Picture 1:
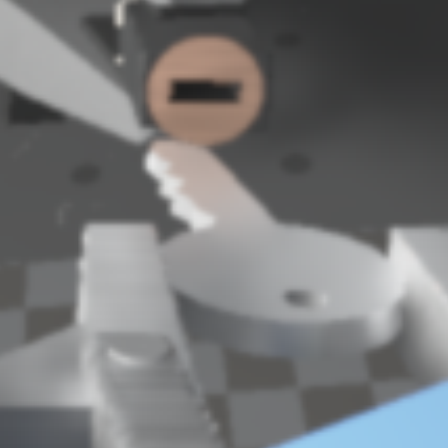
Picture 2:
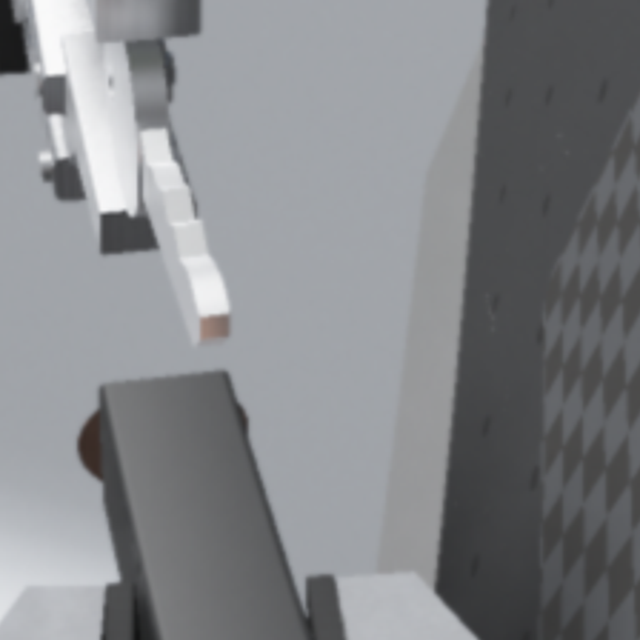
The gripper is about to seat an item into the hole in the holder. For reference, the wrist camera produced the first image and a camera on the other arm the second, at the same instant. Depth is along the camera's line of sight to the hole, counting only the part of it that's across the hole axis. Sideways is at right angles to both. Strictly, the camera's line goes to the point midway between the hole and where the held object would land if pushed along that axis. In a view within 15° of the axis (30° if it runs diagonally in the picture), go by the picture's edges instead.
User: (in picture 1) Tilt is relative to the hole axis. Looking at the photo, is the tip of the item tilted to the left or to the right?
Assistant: To the left.
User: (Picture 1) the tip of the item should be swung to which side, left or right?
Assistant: right
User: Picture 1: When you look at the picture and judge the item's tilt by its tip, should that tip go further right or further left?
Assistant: The tip should go further right.
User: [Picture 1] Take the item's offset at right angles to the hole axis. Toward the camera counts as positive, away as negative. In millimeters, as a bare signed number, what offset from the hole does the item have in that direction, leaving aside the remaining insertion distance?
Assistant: -2.8
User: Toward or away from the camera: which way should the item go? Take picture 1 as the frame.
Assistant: Toward the camera
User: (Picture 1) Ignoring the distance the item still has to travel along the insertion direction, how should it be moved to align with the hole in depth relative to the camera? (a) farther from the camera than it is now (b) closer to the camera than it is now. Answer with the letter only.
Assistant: b
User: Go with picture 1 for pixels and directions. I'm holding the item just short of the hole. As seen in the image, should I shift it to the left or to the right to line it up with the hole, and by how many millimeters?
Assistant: To the right, 7.8 mm
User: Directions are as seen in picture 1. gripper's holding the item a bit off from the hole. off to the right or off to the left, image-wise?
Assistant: to the left
